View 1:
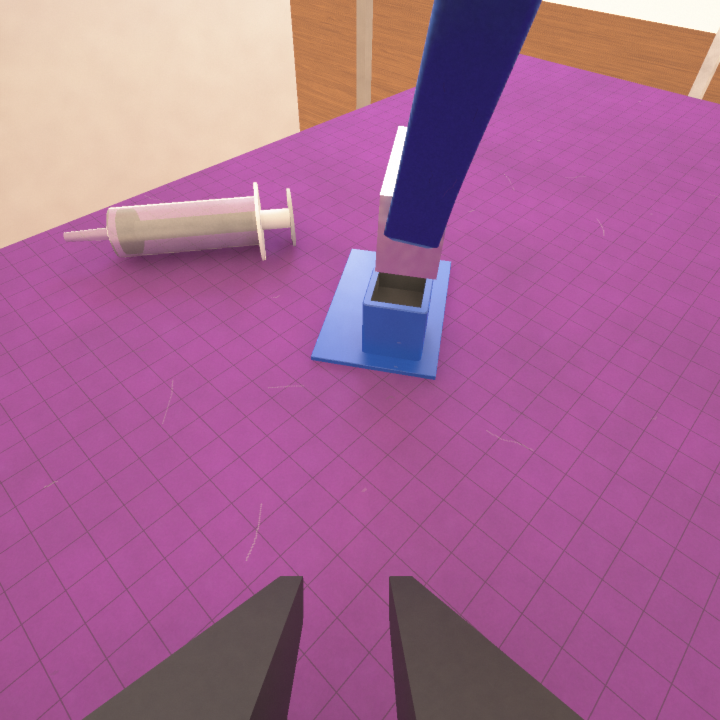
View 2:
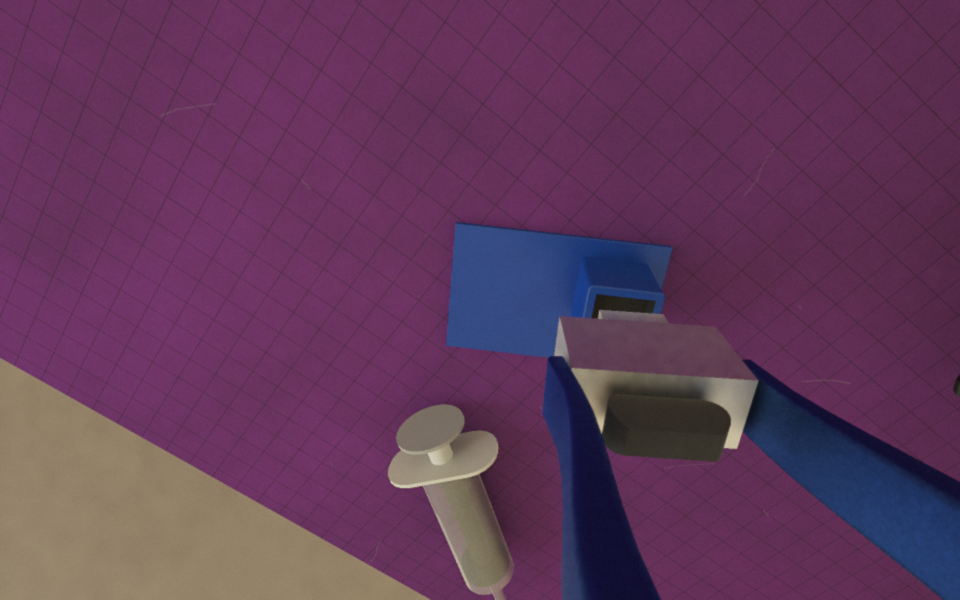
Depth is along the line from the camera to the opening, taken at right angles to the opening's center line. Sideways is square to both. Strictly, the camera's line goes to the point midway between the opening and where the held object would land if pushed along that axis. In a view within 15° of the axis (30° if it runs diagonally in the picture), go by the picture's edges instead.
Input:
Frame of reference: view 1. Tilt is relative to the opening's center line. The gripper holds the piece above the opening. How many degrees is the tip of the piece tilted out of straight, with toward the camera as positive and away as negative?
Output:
-2°
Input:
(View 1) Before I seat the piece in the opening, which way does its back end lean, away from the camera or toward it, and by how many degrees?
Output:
Toward the camera, by 2 degrees.
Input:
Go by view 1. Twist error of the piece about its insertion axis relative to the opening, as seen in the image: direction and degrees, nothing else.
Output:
counterclockwise 2°
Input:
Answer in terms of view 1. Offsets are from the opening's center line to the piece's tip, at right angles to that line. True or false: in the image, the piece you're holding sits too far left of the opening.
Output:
False
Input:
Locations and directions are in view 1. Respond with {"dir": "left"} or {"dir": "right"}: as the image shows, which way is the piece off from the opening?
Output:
{"dir": "right"}
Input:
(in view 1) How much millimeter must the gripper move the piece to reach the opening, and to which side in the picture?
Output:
2.6 mm to the left
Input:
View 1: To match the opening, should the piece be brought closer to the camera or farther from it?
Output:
Closer
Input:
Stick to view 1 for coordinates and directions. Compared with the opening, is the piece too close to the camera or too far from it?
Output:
Too far
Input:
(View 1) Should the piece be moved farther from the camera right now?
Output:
No
